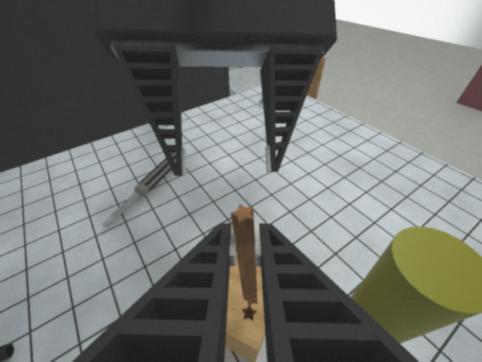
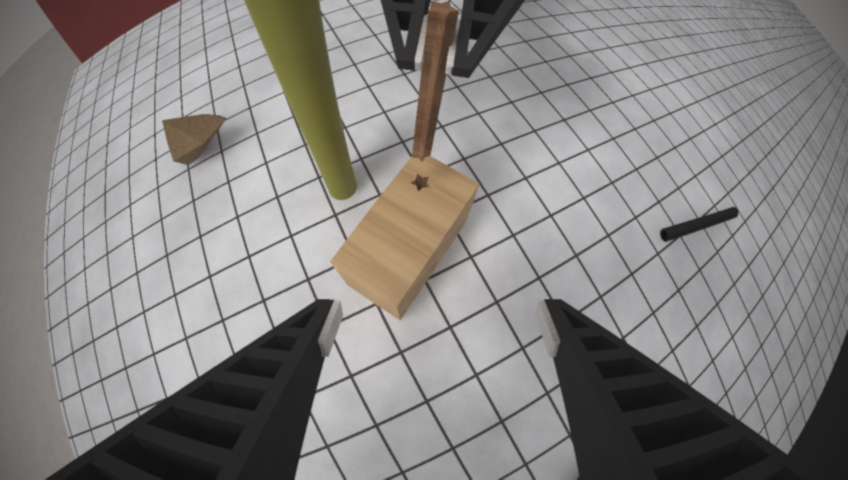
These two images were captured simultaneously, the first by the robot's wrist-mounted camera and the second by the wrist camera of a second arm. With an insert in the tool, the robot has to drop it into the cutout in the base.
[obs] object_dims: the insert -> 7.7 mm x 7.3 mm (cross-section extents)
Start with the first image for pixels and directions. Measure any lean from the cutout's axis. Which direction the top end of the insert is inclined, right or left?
It is inclined to the left.

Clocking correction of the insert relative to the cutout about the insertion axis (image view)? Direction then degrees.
CW 24 deg

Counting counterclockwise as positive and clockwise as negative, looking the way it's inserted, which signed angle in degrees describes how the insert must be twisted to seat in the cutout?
-24°

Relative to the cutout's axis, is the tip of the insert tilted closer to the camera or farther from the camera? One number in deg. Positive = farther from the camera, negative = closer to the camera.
-1
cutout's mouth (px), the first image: [249, 312]
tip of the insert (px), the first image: [251, 299]
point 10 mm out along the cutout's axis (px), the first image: [249, 307]
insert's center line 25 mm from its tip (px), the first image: [249, 277]
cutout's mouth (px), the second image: [421, 182]
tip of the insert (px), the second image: [420, 154]
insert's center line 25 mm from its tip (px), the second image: [426, 116]
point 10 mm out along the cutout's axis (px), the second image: [421, 171]
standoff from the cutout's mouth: 23 mm
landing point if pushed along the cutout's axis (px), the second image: [419, 182]
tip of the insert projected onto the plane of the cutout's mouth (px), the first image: [250, 313]
